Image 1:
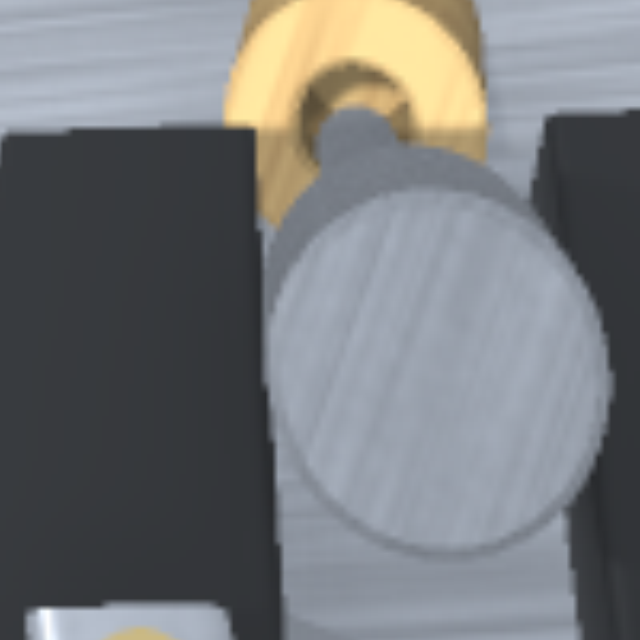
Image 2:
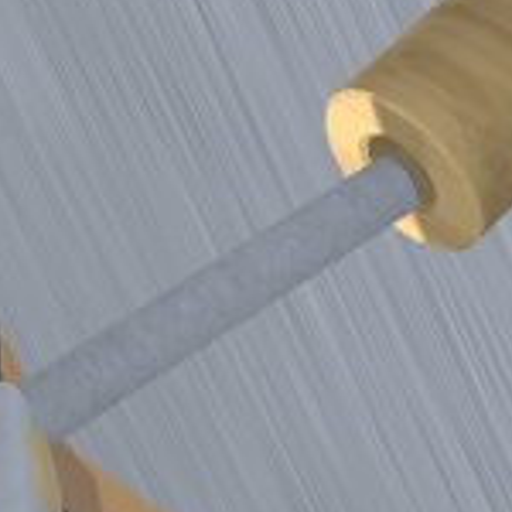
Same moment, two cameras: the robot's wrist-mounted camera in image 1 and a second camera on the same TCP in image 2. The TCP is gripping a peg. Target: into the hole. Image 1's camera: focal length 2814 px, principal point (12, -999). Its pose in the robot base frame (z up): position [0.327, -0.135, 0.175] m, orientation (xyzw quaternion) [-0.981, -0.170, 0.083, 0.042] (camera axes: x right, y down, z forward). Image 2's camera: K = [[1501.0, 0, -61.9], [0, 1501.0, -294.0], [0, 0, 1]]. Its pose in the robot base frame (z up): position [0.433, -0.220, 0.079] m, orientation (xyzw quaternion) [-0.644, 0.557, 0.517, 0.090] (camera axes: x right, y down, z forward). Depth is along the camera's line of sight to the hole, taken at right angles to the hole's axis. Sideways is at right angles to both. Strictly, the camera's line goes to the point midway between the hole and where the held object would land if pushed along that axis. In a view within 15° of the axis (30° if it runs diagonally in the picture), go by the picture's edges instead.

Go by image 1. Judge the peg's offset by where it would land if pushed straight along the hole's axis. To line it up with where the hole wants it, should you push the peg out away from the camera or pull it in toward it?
Pull in

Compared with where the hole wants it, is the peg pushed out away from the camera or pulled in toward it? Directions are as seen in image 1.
Pushed out

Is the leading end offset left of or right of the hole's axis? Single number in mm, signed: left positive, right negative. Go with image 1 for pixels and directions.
-0.2

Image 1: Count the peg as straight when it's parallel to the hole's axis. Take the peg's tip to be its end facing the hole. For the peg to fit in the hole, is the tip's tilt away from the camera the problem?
Yes

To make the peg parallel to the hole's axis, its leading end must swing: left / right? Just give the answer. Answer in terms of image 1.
right
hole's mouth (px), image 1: (355, 126)
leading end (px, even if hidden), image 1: (356, 147)
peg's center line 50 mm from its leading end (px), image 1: (425, 337)
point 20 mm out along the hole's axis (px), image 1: (342, 249)
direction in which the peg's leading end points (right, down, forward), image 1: [0.07, 0.26, 0.96]
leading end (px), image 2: (403, 179)
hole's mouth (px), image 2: (397, 173)
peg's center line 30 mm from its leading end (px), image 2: (64, 395)
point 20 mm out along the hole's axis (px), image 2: (213, 348)
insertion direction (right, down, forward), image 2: [0.77, -0.46, 0.45]
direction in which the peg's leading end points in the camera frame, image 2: [0.86, -0.37, 0.34]
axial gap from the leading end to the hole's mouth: 0.4 mm
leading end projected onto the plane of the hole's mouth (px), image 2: (406, 176)
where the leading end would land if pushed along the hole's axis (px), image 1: (356, 144)

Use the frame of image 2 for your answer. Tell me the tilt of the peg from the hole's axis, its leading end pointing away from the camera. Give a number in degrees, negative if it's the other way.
-2.7

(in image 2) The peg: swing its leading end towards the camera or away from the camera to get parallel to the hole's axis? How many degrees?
away, 2.7°
